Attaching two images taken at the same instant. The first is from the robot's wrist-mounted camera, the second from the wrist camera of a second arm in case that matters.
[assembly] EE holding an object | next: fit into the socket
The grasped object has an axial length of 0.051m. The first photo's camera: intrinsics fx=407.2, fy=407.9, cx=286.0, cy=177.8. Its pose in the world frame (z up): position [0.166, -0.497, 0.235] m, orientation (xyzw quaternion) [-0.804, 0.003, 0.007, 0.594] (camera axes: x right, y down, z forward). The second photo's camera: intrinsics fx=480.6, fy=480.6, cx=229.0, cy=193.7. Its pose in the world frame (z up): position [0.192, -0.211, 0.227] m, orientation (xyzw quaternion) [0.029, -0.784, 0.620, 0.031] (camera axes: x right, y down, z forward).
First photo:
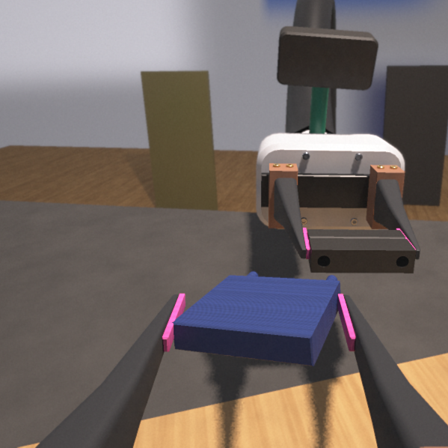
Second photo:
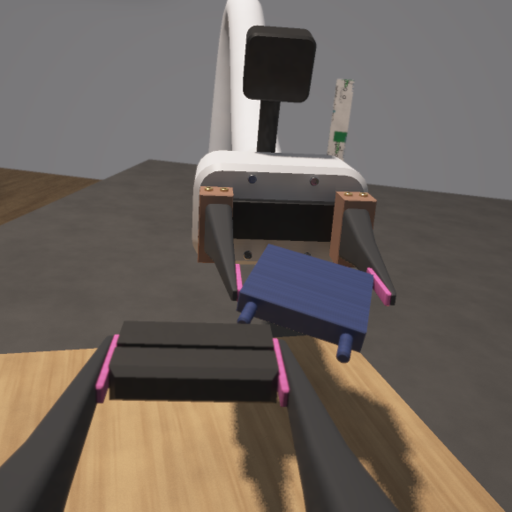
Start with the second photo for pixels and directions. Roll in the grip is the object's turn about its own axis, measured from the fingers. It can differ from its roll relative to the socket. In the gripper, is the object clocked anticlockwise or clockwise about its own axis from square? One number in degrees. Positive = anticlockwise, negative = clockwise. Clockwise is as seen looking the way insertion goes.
6
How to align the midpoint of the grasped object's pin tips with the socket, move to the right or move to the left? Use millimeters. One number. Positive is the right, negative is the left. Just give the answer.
-29.2
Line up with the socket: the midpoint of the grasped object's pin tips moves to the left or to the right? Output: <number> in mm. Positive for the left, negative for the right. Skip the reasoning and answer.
29.2
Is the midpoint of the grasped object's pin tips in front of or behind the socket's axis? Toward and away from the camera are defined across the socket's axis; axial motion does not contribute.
Behind
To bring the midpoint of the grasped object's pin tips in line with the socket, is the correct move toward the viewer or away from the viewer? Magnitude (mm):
Toward, 8.6 mm
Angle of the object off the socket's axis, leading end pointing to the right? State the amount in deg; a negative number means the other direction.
-21
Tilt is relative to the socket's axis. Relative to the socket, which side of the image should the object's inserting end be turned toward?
Right
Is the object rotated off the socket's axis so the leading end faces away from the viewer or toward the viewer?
Away
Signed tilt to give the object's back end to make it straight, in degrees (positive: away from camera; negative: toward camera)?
+3°
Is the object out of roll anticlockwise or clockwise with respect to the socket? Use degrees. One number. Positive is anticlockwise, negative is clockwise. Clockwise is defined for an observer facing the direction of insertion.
7
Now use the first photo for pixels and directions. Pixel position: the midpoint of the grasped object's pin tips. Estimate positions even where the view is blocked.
(292, 277)
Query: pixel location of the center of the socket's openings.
(363, 261)
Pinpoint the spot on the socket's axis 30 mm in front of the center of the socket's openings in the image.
(381, 301)
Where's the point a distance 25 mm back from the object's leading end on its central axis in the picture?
(270, 304)
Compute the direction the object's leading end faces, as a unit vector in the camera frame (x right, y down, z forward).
[0.32, -0.14, 0.94]
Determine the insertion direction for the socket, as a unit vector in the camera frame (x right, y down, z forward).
[-0.03, -0.27, 0.96]
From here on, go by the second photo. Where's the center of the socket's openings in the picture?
(196, 338)
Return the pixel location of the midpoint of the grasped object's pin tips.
(291, 340)
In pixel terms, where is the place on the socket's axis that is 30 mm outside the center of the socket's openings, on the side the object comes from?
(199, 293)
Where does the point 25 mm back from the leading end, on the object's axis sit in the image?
(305, 300)
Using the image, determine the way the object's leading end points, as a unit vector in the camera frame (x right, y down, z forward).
[-0.33, 0.33, -0.89]
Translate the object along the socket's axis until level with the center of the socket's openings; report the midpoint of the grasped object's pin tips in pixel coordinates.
(294, 352)
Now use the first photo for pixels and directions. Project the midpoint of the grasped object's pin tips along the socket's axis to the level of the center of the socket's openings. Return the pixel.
(291, 270)
